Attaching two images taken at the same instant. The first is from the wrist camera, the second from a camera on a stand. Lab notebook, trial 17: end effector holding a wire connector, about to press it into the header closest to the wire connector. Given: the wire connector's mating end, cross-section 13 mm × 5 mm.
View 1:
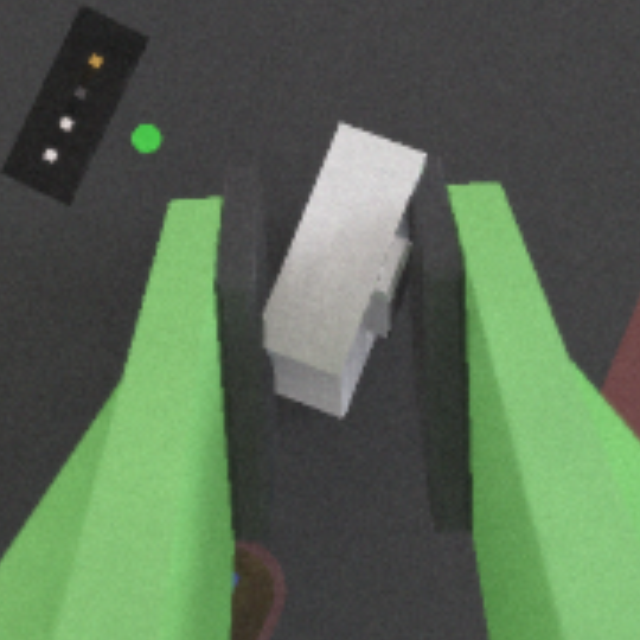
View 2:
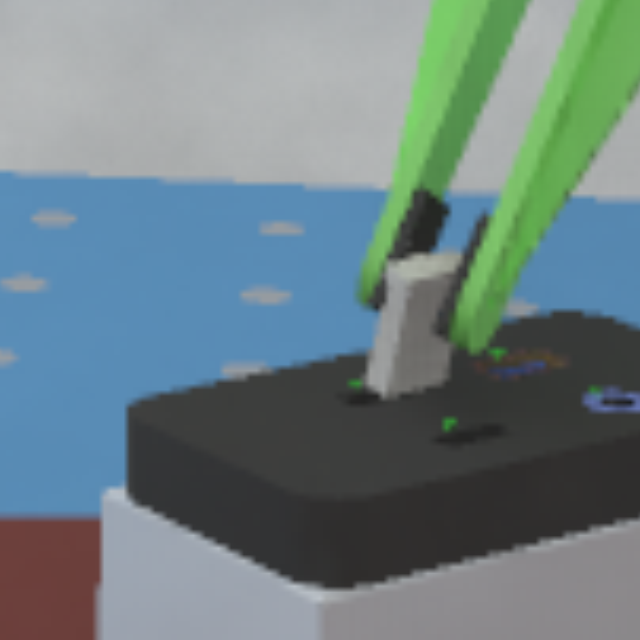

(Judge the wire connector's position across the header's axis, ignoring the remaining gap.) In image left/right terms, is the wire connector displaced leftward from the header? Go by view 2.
No
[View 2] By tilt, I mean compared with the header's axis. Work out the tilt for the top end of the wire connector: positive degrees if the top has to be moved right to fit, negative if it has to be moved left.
-10°
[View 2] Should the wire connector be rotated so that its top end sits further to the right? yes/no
no
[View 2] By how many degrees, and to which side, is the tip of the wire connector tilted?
10° to the left
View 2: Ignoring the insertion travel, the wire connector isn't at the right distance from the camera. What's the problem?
It's too far from the camera.
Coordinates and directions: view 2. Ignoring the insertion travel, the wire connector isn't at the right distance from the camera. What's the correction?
Bring it closer to the camera.
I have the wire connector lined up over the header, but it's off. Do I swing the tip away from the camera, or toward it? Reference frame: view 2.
Toward the camera.
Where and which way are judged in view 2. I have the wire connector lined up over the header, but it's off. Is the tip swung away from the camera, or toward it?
Away from the camera.
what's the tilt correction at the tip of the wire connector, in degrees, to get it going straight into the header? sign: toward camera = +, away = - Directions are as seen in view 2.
+13°
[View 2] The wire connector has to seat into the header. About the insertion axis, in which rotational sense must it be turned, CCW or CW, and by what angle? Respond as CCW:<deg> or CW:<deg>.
CW:2
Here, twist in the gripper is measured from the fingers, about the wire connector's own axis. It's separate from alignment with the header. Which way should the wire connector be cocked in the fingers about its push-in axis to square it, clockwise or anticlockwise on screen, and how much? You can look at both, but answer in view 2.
anticlockwise, 24°
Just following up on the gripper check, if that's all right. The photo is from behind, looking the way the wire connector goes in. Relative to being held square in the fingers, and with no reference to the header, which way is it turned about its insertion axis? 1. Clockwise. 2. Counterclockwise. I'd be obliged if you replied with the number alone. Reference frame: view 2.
1
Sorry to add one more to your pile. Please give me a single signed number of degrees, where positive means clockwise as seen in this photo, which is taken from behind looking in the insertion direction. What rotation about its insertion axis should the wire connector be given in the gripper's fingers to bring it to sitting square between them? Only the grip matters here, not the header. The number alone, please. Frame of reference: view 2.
-24
